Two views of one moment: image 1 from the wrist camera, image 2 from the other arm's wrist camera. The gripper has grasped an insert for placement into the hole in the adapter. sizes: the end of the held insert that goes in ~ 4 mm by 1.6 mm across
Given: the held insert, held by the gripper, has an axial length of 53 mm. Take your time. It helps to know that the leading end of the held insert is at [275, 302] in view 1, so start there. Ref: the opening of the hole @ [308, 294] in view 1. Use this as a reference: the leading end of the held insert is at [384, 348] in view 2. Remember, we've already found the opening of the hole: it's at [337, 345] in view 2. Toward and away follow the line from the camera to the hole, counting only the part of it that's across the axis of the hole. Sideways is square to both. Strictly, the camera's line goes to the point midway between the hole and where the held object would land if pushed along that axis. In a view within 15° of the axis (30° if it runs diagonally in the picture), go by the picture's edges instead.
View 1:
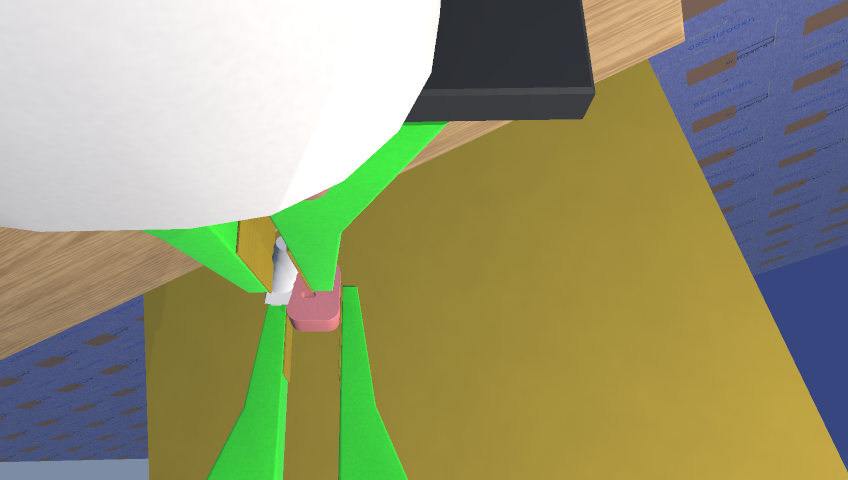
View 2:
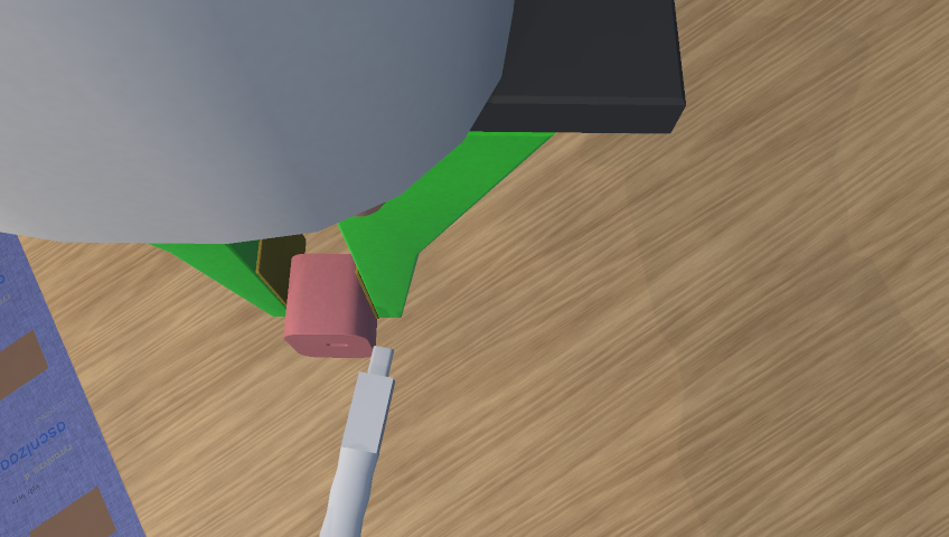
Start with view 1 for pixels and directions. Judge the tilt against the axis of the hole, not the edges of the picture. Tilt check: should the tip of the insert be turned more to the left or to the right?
right
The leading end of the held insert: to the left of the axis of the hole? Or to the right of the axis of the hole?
Left
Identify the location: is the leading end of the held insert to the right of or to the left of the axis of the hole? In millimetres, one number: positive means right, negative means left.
-10.0
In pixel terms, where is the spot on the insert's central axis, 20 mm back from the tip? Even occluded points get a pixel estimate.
[280, 284]
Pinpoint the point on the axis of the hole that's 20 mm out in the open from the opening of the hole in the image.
[304, 275]
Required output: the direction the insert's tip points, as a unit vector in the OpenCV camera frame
[-0.28, 0.33, 0.90]
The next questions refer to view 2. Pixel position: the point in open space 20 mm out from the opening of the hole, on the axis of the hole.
[329, 450]
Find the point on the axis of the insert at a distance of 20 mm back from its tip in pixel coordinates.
[359, 454]
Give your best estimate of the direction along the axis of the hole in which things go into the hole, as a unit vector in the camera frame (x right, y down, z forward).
[0.01, -0.94, 0.34]
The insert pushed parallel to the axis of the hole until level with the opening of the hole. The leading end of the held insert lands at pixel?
[384, 341]
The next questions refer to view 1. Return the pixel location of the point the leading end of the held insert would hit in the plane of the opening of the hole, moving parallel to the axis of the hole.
[275, 303]
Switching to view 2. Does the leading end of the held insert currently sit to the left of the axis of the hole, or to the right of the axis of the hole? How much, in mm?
Right, 9.0 mm
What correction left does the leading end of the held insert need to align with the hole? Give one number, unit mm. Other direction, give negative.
9.0
